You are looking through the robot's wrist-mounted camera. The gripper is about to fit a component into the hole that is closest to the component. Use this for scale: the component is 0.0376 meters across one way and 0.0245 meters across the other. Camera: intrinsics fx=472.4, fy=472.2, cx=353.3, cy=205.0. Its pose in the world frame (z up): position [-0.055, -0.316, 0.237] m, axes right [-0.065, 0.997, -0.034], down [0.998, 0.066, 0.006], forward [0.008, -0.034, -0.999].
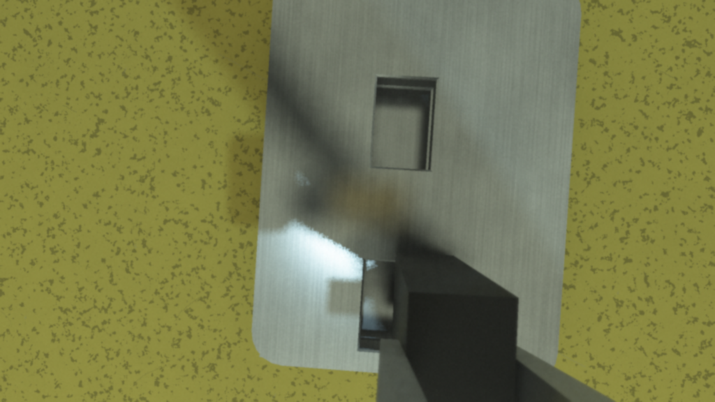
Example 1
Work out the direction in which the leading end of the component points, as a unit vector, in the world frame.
[0.01, 0.02, -1.00]
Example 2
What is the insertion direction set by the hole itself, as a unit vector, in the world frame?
[0.00, 0.00, -1.00]
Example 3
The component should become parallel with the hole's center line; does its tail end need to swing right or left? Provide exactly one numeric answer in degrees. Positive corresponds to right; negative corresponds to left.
+1
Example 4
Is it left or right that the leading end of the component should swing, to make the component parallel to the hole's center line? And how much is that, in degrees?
Left, 1 deg
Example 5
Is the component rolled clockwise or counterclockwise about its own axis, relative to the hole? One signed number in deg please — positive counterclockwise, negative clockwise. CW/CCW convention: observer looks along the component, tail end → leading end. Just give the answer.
+1
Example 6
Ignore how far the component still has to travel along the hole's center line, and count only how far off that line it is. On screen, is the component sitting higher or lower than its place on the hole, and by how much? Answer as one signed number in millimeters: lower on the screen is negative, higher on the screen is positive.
+4.0 mm
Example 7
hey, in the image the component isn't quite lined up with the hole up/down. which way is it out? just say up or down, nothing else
up
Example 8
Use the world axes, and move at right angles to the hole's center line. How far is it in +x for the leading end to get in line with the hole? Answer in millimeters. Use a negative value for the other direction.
+4.9
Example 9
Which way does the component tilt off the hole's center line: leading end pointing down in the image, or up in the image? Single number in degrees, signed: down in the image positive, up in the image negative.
+1
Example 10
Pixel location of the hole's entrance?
(391, 307)
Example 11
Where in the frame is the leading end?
(422, 298)
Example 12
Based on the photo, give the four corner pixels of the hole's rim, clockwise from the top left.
(365, 260), (424, 264), (418, 354), (359, 349)
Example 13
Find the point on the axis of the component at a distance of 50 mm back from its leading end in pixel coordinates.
(436, 327)
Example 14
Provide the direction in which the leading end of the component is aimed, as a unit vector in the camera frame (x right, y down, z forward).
[0.06, 0.01, 1.00]
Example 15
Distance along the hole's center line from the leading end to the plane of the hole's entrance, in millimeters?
Can't tell exactly from nearly end-on: about 0 to 16 mm. A side view would settle it.
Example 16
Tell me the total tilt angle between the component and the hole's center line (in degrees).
2 deg
